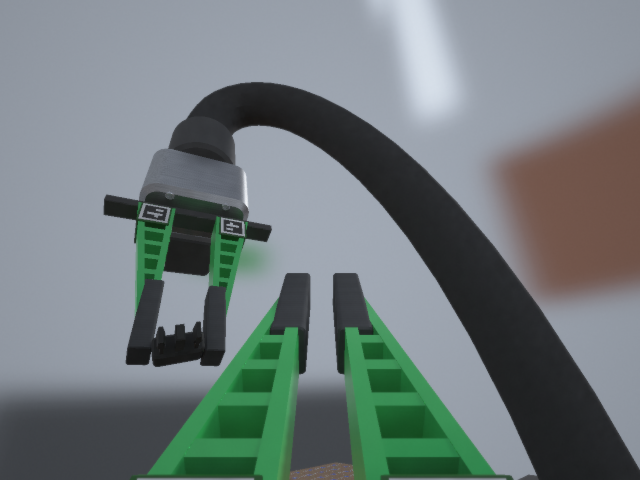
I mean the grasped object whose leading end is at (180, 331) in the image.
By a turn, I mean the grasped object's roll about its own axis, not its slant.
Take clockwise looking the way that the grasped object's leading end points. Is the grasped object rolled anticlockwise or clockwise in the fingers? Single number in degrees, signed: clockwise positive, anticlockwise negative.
10.9

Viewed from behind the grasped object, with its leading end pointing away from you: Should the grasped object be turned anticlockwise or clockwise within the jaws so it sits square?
anticlockwise

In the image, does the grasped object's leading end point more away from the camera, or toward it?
toward
